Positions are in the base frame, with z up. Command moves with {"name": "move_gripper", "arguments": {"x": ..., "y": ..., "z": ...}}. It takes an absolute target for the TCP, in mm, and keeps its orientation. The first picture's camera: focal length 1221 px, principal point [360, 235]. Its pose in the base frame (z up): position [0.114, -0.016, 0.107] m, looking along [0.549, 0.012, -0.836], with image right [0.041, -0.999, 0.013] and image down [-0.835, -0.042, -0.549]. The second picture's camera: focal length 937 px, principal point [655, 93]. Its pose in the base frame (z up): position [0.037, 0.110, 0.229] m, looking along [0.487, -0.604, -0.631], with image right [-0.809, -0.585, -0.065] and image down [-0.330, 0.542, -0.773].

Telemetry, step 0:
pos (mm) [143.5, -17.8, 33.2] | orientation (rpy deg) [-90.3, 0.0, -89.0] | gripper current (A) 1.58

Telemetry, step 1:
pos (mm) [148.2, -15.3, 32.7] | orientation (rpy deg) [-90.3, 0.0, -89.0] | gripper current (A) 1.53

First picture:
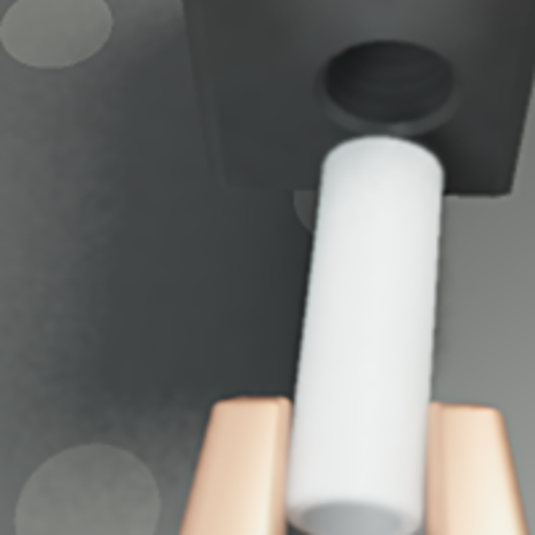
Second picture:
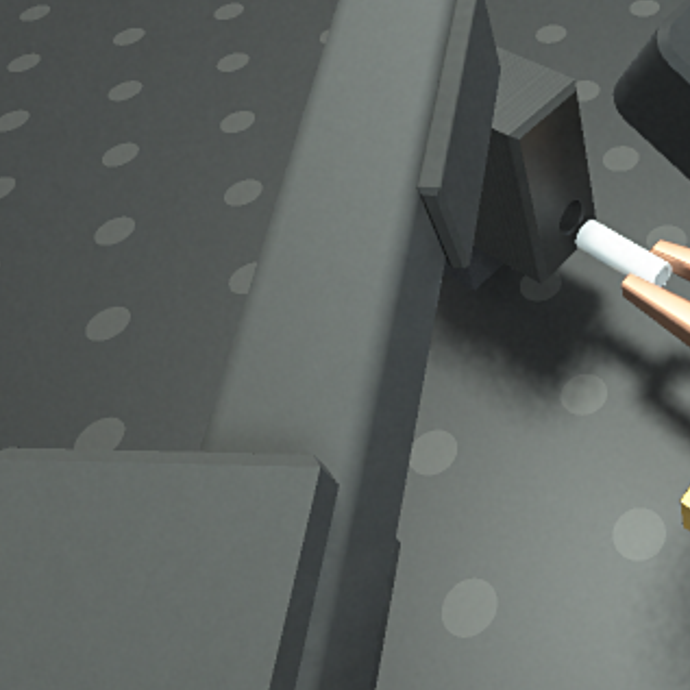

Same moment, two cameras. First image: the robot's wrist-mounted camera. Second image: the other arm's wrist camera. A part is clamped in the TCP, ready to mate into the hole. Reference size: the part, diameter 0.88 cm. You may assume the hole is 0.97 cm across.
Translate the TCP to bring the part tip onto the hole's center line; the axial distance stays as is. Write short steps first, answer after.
Now at [148.2, -15.3, 32.7]
Move by [0.0, -0.2, 4.1]
x: 148.2 + 0.0 = 148.2
y: -15.3 - 0.2 = -15.5
z: 32.7 + 4.1 = 36.8
Final answer: {"name": "move_gripper", "arguments": {"x": 148.2, "y": -15.5, "z": 36.8}}

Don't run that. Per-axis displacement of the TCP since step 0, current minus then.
[4.7, 2.5, -0.5]
